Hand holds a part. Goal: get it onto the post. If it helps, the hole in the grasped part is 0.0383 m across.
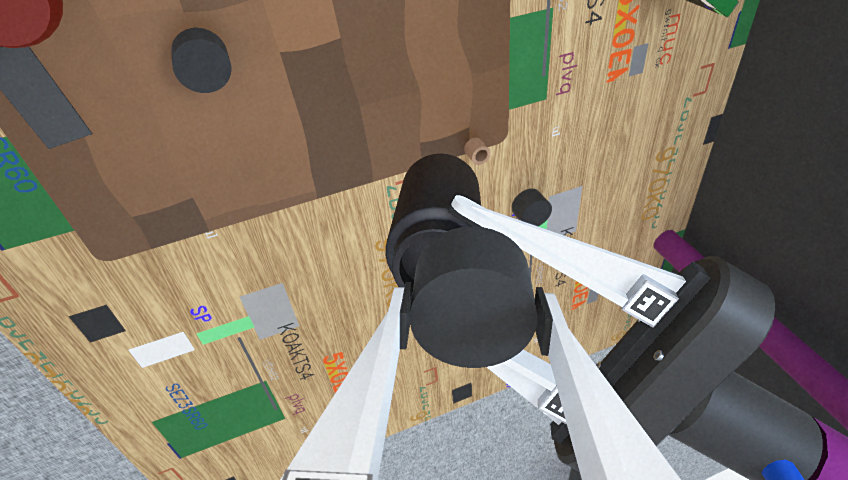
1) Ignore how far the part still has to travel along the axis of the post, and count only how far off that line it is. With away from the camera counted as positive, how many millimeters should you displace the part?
11.3 mm

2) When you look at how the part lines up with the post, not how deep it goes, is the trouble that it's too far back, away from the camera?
No

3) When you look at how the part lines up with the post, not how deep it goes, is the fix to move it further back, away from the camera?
Yes

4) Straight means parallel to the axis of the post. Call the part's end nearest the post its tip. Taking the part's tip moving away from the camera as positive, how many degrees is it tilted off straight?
-6°

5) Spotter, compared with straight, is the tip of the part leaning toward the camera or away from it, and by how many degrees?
Toward the camera, 6°

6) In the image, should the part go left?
Yes

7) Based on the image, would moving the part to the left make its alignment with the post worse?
No
